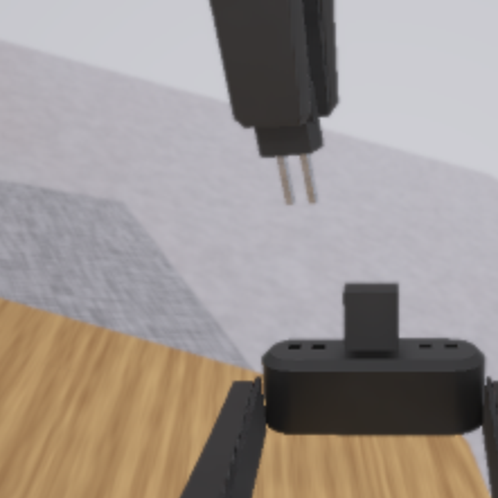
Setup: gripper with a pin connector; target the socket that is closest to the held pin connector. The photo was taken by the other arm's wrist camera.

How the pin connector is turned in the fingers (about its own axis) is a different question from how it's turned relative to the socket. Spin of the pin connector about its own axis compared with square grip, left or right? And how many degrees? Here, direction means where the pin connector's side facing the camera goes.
Can't tell exactly from this view: somewhere between 22° left and 10° right. I'd look again from closer, or from another side.

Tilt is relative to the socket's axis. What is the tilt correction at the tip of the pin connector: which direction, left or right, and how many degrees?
Left, 8°

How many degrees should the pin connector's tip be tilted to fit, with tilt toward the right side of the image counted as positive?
-8°

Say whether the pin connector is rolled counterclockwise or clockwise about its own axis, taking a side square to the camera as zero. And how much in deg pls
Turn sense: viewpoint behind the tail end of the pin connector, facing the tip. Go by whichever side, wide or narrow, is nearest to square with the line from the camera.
Can't tell exactly from this view: somewhere between 31° clockwise and 1° counterclockwise. I'd look again from closer, or from another side.

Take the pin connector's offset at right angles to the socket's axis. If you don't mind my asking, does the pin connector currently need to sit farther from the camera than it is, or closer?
closer

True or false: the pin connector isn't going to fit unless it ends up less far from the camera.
True

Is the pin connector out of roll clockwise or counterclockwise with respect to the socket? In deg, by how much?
Unclear from this view: somewhere between 26° clockwise and 6° counterclockwise. A closer look or another angle would help.

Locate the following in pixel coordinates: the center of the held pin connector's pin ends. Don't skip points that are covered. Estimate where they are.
[302, 203]

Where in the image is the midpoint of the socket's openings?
[306, 346]

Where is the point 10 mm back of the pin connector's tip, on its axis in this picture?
[292, 153]

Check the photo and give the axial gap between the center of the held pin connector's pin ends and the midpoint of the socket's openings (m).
0.0290 m

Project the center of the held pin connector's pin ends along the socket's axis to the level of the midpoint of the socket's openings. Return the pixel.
[308, 338]

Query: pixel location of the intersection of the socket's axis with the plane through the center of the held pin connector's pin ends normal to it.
[300, 208]
